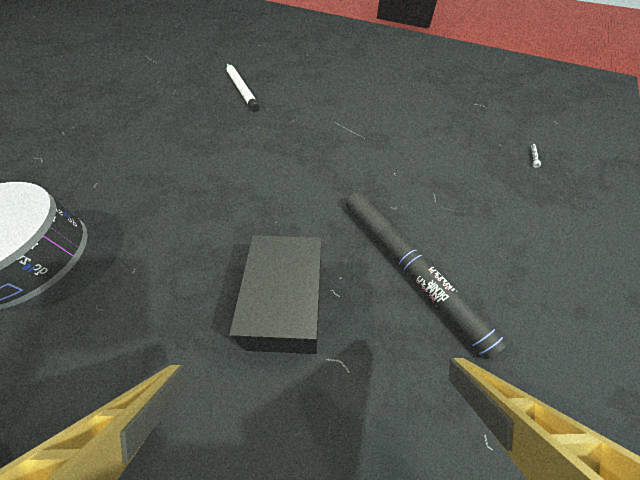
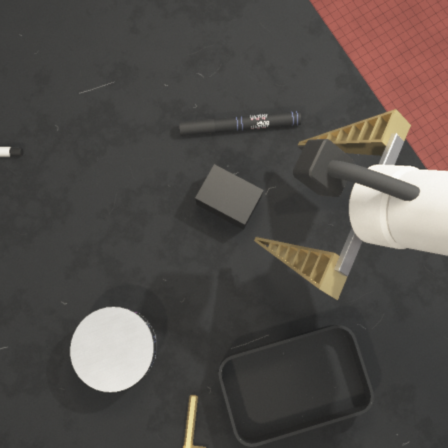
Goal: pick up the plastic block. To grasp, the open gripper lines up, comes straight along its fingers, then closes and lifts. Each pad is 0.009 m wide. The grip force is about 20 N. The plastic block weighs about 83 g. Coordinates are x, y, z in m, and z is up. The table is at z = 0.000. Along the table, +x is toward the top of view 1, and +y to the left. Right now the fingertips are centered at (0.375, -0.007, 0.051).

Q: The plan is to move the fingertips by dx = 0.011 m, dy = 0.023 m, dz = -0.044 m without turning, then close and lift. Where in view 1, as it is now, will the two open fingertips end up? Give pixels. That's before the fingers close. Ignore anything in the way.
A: (182, 365) and (370, 360)

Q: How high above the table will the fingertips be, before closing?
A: 0.008 m

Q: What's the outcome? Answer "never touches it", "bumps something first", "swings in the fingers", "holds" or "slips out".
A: never touches it

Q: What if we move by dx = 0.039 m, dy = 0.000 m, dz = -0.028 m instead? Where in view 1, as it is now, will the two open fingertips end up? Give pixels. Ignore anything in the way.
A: (225, 305) and (410, 301)

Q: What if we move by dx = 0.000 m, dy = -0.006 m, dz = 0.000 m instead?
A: (201, 375) and (464, 369)

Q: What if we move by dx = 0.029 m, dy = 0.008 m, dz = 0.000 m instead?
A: (186, 305) and (414, 300)

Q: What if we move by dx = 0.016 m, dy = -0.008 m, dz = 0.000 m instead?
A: (213, 335) and (456, 330)

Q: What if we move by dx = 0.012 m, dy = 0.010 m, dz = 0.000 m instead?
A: (169, 344) and (417, 338)

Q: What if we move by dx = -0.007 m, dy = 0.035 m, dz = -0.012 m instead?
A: (109, 397) and (361, 390)

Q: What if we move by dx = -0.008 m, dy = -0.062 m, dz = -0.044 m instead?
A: (335, 405) and (536, 399)
